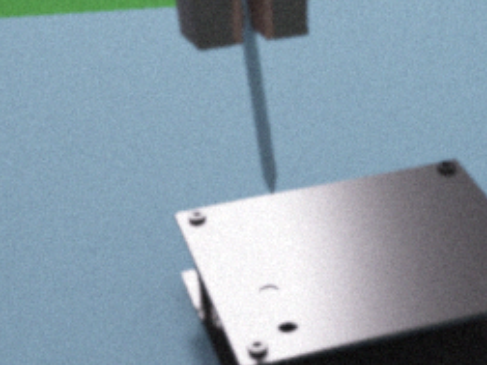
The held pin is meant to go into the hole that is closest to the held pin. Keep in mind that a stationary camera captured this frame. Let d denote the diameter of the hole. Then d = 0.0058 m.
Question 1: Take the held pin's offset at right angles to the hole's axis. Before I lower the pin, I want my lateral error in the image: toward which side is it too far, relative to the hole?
The left.
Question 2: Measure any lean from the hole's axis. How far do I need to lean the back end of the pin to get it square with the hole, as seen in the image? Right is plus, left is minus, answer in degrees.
3°
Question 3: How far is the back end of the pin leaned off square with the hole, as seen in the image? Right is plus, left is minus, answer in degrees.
-3°
